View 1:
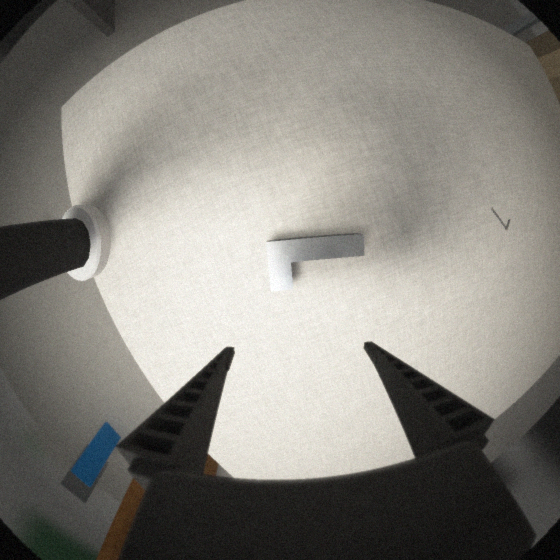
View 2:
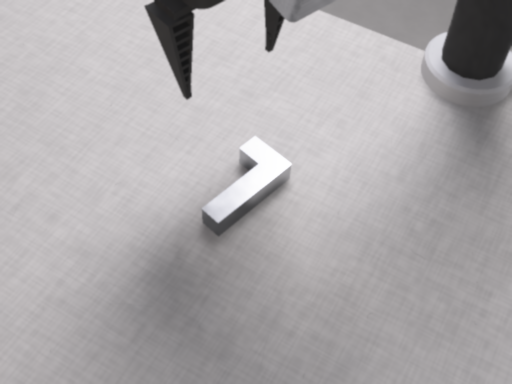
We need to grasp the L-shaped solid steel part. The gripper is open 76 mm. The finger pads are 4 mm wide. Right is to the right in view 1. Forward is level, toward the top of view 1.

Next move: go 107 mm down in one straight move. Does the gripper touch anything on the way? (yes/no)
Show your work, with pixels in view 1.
Path of the gripper's tip: (300, 349) to (291, 293)
Height above the table: 98 mm to -9 mm
After 100 mm, a finger hits the table at (252, 294).
Answer: yes
